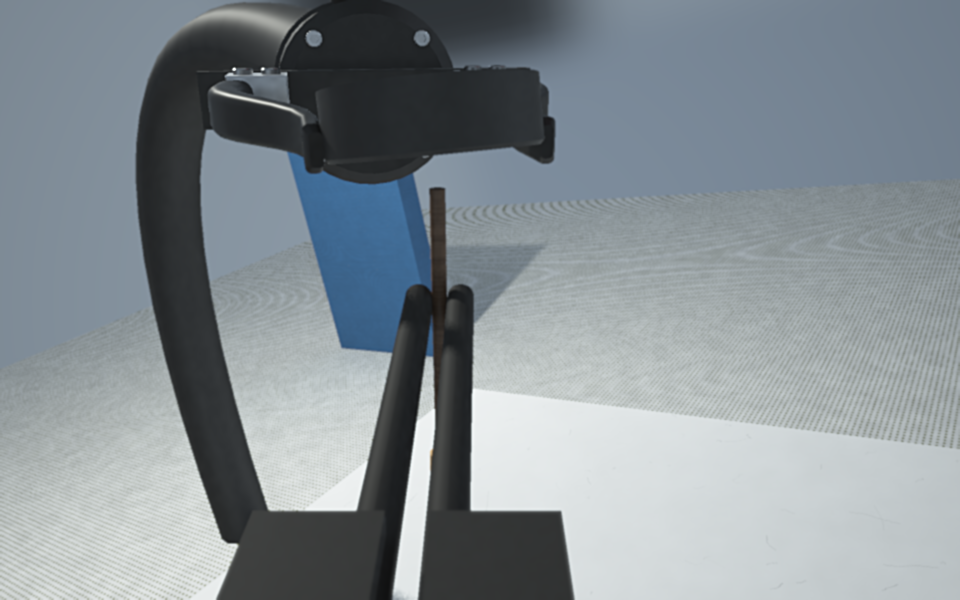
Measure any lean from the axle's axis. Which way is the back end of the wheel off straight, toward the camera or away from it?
Away from the camera, by 8°.
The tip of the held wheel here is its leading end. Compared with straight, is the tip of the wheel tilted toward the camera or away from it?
The tip is tilted 8° toward the camera.
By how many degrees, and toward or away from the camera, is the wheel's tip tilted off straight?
8 degrees, toward the camera.
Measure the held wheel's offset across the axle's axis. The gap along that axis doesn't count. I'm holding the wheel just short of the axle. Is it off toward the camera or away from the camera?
It's off toward the camera.
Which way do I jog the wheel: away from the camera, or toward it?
away
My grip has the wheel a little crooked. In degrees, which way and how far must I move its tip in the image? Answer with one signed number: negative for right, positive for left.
5°
